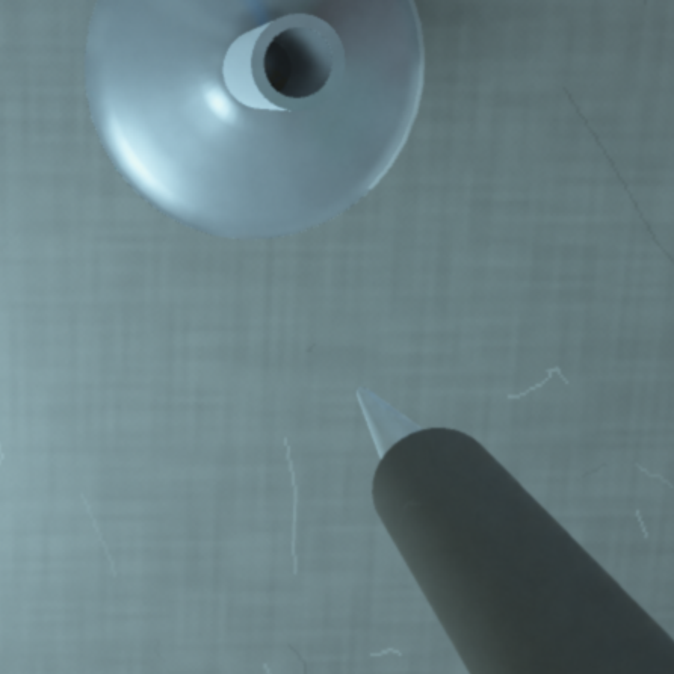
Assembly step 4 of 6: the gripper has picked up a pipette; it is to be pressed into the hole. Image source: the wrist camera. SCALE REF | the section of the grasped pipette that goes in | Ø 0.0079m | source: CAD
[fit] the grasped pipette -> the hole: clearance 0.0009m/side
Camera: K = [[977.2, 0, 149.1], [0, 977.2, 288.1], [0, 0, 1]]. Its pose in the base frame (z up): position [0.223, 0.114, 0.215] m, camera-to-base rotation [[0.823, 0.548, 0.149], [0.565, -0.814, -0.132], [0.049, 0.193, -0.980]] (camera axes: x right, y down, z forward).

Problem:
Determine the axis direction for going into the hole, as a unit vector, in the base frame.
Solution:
[0.00, 0.00, -1.00]
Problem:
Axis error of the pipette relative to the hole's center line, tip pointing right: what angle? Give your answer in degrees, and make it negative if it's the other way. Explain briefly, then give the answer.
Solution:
Tip at (362, 392)
50 mm back along its center line: (502, 576)
If it were straight, that would be at (522, 573)
The difference has a component of 19.6 px left
At about 11.99 px/mm, that's 19.6 / 11.99 = 1.6 mm
Its rear end leans asin(1.6 / 50) = 2° that way, so its tip points right
Answer: +2
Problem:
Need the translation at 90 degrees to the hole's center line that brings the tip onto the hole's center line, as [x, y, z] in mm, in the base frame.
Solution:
[-29.7, 31.7, 0.0]
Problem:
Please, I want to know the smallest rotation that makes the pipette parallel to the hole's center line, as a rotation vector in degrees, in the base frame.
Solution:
[-1, 1, 0]
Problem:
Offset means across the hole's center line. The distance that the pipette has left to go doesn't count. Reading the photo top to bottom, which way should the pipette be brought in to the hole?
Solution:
Toward the top
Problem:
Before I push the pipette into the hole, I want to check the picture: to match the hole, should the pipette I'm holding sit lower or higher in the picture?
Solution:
higher
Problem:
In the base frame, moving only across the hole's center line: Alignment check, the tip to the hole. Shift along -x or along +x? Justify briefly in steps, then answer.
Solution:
Move right ≈ -6.5 mm, along [0.82, 0.57, 0.00]
Move down in the image ≈ -42.9 mm, along [0.57, -0.82, 0.00]
x: -6.5 × 0.82 + -42.9 × 0.57 = -29.8 mm
Answer: -x
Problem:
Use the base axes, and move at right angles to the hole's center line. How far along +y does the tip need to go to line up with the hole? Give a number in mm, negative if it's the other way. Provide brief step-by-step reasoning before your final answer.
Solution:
Move right ≈ -6.5 mm, along [0.82, 0.57, 0.00]
Move down in the image ≈ -42.9 mm, along [0.57, -0.82, 0.00]
y: -6.5 × 0.57 + -42.9 × -0.82 = 31.5 mm
Answer: +31.5
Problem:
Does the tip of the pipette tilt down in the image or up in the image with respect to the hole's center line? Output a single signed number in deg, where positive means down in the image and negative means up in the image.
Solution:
0
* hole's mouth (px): (298, 62)
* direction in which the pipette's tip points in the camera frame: [-0.02, -0.20, 0.98]
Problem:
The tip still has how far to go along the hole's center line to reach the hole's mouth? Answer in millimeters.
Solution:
Hard to tell from nearly end-on: roughly 4 to 19 mm. A side view would help.
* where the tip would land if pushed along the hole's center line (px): (333, 359)
